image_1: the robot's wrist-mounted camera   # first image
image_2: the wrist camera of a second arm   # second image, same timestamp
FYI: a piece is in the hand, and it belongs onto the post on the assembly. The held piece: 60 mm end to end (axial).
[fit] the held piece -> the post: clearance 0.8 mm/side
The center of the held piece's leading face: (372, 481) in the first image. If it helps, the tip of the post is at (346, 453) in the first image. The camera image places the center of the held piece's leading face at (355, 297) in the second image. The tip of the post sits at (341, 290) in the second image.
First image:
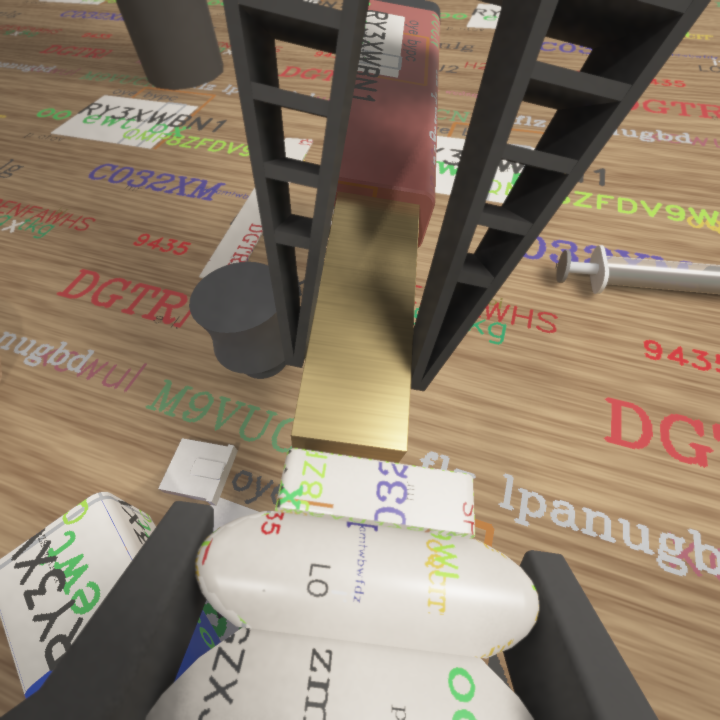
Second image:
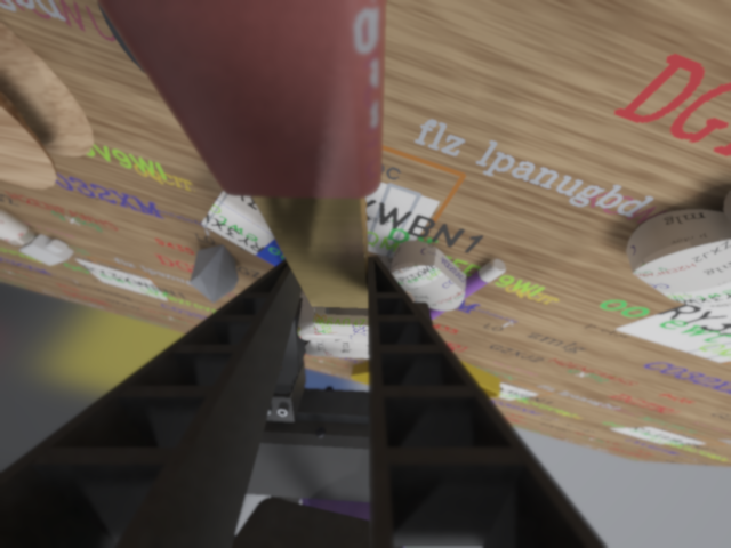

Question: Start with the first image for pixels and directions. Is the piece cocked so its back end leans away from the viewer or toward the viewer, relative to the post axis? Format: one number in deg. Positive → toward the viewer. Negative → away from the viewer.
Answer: 5
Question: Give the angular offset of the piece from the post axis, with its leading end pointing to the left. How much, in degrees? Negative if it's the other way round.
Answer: 0
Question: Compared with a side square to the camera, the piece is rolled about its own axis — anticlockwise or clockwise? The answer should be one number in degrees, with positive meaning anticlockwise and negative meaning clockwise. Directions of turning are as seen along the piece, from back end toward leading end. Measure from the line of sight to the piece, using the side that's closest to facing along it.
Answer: -7
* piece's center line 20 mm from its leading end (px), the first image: (360, 604)
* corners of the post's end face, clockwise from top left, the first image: (290, 435), (407, 450), (394, 469), (292, 455)
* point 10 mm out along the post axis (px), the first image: (339, 507)
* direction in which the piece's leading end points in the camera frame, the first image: [0.11, -0.83, 0.55]
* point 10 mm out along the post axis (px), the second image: (343, 300)
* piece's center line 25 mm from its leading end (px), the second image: (358, 321)
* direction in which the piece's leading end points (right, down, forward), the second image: [-0.02, -0.52, -0.86]
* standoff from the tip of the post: 4.9 mm
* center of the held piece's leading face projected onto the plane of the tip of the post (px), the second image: (355, 292)
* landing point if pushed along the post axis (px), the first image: (374, 456)
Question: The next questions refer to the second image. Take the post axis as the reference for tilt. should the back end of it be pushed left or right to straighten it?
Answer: right
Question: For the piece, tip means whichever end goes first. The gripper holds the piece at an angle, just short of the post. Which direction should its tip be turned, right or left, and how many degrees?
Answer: Left, 2 degrees
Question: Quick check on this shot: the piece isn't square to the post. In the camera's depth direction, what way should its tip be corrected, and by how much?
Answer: Toward the camera, 4°
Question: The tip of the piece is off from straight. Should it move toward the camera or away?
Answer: toward
